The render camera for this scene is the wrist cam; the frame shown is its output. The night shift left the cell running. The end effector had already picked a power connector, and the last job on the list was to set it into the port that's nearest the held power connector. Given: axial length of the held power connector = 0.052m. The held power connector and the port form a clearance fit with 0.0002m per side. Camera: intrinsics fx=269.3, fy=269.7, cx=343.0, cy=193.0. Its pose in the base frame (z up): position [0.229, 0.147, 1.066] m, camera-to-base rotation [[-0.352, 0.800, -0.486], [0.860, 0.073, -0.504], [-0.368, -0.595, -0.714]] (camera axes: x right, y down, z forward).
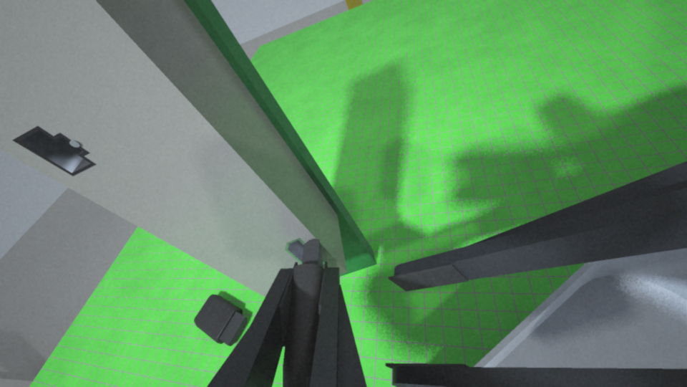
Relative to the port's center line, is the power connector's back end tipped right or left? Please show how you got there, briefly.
Tip at (313, 253)
30 mm back along its center line: (309, 323)
If it were straight, that would be at (320, 321)
The difference has a component of 11.1 px left
At about 2.66 px/mm, that's 11.1 / 2.66 = 4.2 mm
Its back end leans asin(4.2 / 30) = 8° that way, so its tip points right
Final answer: left
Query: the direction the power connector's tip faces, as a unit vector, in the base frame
[-0.92, -0.40, -0.03]
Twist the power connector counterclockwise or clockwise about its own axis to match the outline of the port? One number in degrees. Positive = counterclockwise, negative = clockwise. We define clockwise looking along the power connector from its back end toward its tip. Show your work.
Across its tip, its midline runs from (306, 253) to (321, 253)
Matched to the port, that would run from (307, 254) to (320, 251)
So it's rolled about 21° clockwise
Final answer: 21
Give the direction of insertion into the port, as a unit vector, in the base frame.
[-0.85, -0.53, 0.00]
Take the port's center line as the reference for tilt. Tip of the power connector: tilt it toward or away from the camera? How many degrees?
Away, 2°
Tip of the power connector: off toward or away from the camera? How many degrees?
Toward, 2°
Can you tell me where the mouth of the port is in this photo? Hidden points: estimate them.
(304, 255)
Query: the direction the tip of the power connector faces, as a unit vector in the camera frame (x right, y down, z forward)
[-0.01, -0.74, 0.67]
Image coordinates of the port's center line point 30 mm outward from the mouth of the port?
(308, 323)
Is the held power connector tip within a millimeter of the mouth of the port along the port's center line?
yes
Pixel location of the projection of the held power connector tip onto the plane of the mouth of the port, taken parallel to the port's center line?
(313, 251)
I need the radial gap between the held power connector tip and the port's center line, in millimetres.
4.8 mm
